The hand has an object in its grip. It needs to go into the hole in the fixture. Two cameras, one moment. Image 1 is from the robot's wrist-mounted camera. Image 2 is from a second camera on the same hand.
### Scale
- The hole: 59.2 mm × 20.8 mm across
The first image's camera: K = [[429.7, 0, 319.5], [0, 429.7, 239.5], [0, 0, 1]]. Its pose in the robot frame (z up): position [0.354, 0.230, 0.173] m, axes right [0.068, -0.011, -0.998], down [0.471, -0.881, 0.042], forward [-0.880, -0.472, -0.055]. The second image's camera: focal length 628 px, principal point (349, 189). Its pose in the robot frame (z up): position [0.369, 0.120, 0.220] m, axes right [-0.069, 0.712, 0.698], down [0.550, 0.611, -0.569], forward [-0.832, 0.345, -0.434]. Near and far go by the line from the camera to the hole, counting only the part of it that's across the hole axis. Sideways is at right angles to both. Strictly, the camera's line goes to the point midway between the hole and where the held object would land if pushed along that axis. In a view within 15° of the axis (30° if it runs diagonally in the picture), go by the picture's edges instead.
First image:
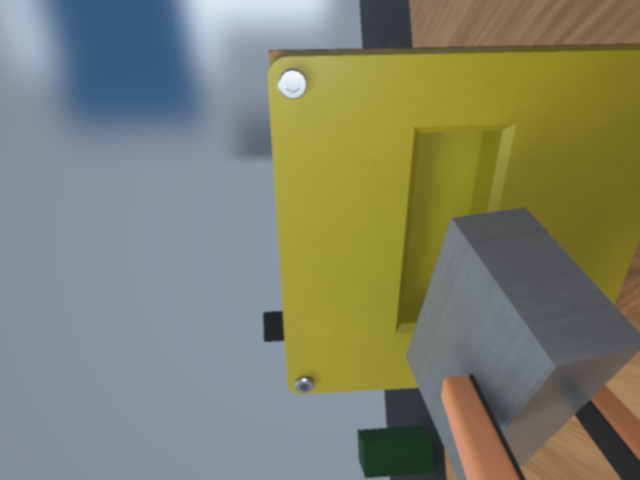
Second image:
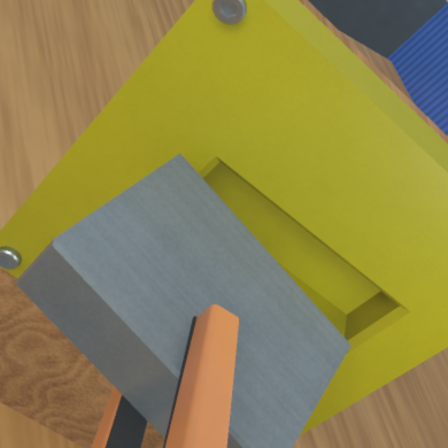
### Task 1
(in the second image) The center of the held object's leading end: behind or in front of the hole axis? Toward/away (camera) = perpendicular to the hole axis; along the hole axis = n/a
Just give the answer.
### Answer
In front
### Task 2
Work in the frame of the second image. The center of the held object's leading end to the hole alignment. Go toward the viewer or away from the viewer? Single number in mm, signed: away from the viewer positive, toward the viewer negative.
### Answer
4.9
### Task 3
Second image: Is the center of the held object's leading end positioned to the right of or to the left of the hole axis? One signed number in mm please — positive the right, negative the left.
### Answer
-9.2
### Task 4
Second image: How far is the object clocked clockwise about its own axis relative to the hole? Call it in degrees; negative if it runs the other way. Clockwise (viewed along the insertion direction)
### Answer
0
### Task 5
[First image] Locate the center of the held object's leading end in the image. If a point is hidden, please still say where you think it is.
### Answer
(454, 291)
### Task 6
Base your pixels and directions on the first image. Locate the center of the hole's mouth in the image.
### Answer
(448, 241)
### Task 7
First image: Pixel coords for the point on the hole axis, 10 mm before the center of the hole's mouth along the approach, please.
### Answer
(461, 260)
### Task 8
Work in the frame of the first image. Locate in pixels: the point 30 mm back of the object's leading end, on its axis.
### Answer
(517, 396)
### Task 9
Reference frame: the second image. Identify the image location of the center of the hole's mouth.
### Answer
(286, 266)
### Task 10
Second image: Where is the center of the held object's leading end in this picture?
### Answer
(245, 266)
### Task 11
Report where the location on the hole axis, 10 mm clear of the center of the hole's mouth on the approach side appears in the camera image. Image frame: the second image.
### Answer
(279, 294)
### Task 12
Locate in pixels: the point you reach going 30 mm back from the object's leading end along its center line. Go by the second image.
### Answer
(164, 353)
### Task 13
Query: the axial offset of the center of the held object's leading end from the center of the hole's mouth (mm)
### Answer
9.1 mm
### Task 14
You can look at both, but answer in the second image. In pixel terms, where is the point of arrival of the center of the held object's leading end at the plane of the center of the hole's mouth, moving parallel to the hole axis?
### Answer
(253, 241)
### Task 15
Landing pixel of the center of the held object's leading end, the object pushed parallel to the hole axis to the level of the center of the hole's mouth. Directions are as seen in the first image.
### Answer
(443, 273)
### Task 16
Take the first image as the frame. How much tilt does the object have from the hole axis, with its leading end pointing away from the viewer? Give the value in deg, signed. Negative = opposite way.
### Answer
-19
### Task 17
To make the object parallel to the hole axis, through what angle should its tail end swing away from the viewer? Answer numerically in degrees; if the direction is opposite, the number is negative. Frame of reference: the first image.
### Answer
-19
